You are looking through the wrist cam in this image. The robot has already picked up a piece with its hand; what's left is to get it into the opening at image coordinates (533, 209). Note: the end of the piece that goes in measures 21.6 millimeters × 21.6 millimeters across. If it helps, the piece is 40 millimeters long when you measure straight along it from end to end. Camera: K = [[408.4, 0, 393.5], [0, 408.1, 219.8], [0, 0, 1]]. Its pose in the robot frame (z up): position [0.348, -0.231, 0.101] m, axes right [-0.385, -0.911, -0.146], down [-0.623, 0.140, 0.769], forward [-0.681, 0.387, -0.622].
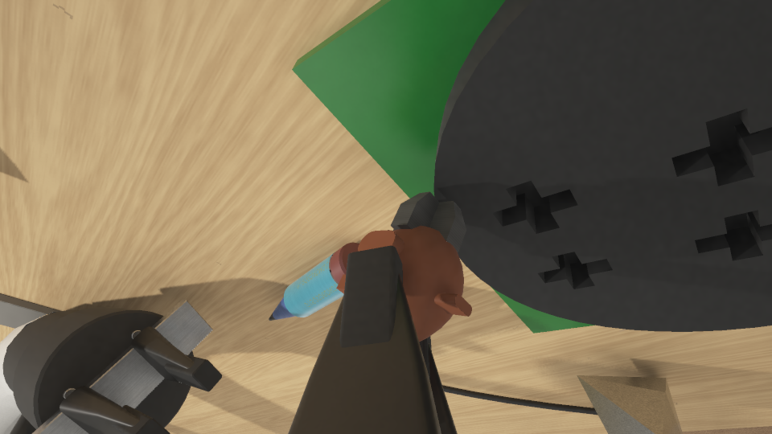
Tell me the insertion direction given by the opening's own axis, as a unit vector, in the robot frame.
[0.00, 0.00, -1.00]
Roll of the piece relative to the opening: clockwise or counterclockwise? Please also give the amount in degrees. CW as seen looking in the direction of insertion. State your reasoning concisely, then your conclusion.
Across its tip, its midline runs from [424, 192] to [450, 220]
Matched to the opening, that would run from [425, 192] to [449, 220]
So it's rolled about 1° counterclockwise
Answer: counterclockwise, 1 degree
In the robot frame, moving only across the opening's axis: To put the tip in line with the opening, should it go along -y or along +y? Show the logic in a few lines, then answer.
Move right ≈ 27.7 mm, along [-0.23, -0.97, 0.00]
Move to the far side ≈ 4.7 mm, along [-0.97, 0.23, 0.00]
y: 27.7 × -0.97 + 4.7 × 0.23 = -25.8 mm
Answer: -y
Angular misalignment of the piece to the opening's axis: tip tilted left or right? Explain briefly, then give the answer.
Tip at [437, 206]
20 mm back along its center line: [413, 265]
If it were straight, that would be at [431, 263]
The difference has a component of 19.5 px left
At about 3.68 px/mm, that's 19.5 / 3.68 = 5.3 mm
Its rear end leans asin(5.3 / 20) = 15° that way, so its tip points right
Answer: right
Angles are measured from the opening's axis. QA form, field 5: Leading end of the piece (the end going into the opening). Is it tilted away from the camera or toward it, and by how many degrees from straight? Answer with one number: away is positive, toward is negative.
-7°
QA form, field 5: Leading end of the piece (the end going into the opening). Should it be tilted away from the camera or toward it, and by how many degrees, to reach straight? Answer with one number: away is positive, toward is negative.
7°
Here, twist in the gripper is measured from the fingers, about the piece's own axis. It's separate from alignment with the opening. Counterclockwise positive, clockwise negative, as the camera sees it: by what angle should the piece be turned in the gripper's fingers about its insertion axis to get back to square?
-20°
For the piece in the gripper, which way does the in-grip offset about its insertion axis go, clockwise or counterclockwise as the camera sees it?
counterclockwise
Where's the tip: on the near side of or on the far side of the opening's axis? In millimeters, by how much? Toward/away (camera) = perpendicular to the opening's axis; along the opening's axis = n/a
near side, 4.7 mm
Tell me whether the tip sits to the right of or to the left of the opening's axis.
left
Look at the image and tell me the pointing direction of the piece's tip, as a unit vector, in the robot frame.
[0.06, -0.29, -0.96]
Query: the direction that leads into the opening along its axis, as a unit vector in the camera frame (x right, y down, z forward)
[0.15, -0.77, 0.62]
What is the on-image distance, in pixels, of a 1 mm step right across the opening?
3.6
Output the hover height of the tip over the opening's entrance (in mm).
3.3 mm
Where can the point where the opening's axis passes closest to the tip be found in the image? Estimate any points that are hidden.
[534, 217]
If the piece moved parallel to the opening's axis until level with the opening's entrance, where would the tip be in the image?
[438, 198]
